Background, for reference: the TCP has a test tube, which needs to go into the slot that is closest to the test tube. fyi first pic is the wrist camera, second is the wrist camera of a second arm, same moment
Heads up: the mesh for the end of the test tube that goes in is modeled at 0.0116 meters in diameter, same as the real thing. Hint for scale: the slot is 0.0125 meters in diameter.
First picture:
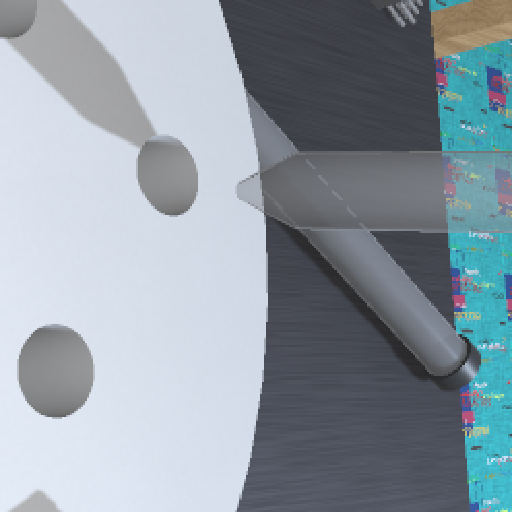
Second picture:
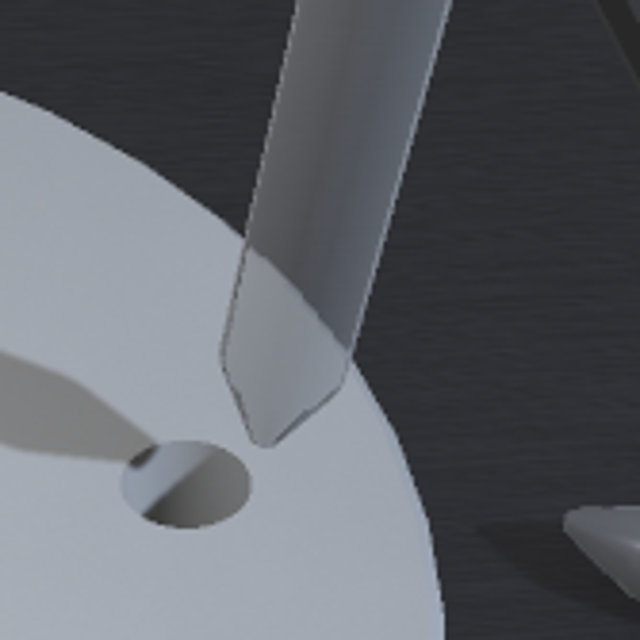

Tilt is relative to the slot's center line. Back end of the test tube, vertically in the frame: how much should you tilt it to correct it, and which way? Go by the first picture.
10.9°, up

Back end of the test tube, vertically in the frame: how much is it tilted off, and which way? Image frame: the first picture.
10.9°, down

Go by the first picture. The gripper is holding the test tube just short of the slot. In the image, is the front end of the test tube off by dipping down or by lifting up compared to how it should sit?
up

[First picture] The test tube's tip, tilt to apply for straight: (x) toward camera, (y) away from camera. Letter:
y

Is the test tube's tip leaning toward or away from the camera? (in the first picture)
It's leaning toward the camera.

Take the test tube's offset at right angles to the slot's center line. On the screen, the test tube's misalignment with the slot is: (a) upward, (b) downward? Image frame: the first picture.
(b) downward

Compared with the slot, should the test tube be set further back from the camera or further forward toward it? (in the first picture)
Further forward

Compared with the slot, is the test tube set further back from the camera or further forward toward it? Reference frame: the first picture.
Further back
